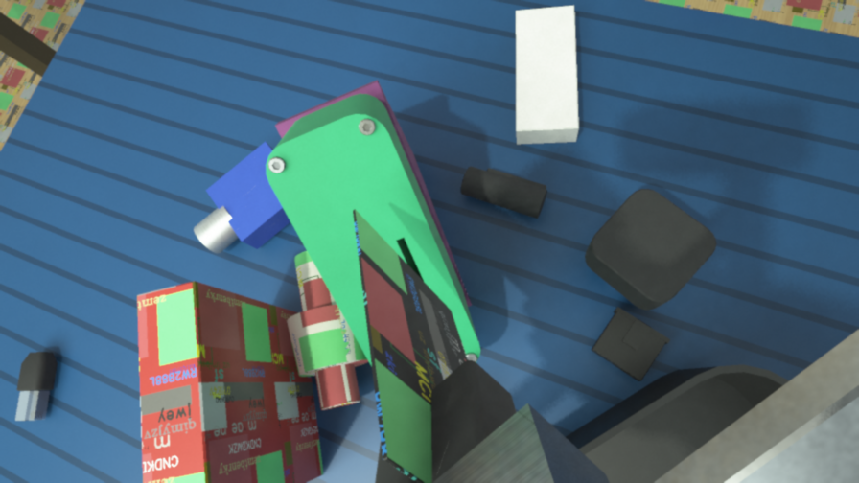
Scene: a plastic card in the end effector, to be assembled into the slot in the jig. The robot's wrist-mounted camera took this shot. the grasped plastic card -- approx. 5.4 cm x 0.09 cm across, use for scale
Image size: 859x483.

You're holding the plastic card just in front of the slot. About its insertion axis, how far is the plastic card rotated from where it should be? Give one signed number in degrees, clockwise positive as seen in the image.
-14°

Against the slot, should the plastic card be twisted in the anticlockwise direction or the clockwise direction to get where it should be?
clockwise

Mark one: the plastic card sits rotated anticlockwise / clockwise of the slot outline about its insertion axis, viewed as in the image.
anticlockwise

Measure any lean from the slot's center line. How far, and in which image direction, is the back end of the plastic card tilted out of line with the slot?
4° to the right

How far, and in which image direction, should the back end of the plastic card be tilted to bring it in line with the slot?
4° to the left

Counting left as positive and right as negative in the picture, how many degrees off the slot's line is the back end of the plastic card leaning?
-4°

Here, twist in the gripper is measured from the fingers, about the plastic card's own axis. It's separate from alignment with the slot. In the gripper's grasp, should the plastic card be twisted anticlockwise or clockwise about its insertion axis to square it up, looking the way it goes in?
Anticlockwise

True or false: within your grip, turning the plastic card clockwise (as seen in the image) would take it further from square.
True

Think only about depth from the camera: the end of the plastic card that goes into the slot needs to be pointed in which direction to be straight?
Away from the camera

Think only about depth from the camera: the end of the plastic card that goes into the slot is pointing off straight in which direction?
Toward the camera

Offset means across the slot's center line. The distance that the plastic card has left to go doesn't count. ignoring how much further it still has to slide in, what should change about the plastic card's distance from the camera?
make it farther

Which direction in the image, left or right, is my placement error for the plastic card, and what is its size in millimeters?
Left, 6 mm

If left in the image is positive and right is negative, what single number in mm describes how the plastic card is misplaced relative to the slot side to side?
+6 mm

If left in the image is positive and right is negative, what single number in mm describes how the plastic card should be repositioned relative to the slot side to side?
-6 mm
